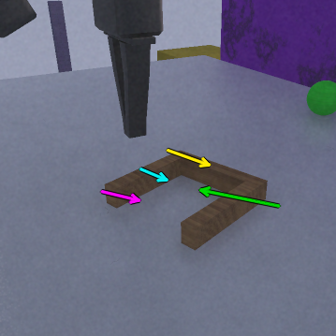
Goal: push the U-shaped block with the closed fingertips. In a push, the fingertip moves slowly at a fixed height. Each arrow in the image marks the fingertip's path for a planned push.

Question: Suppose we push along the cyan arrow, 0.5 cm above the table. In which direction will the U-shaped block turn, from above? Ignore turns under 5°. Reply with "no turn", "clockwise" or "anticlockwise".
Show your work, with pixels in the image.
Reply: The push goes from (140, 169) to (166, 179).
In the image, it goes mostly right.
The center of mass is at (194, 187). Projected to the push's height, it's at (194, 192).
The push's line passes through the center of mass.
Pushing right, through the center of mass, slides it with almost no turn.
Answer: no turn
